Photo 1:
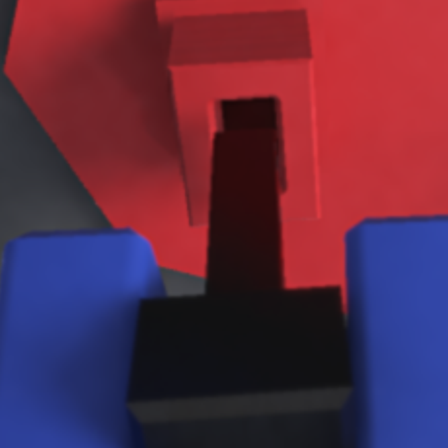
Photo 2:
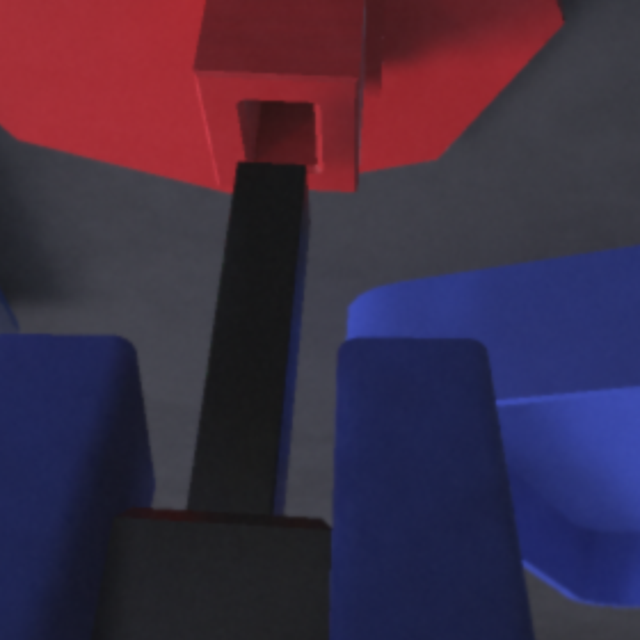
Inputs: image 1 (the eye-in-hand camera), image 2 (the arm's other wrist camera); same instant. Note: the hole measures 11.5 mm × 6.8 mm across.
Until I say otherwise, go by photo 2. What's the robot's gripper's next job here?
It's lined up and straight, so slide it straight in.
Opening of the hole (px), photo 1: [248, 148]
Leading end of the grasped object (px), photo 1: [248, 176]
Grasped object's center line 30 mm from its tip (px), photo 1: [249, 355]
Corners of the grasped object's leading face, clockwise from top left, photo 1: [212, 131], [274, 127], [281, 219], [223, 223]
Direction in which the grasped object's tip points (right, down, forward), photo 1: [-0.07, -0.59, 0.81]
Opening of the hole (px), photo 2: [281, 138]
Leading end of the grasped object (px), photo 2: [275, 194]
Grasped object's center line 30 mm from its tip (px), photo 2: [237, 523]
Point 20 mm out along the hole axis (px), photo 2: [259, 326]
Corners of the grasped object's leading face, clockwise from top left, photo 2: [236, 161], [306, 164], [310, 224], [247, 221]
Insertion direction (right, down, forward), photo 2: [0.06, -0.82, 0.57]
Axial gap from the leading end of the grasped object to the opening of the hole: 6.5 mm
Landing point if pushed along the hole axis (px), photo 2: [281, 138]
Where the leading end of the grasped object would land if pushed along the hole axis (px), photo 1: [248, 148]
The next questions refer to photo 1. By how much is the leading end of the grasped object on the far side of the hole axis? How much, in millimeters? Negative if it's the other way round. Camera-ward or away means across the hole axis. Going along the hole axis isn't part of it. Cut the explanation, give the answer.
0.0
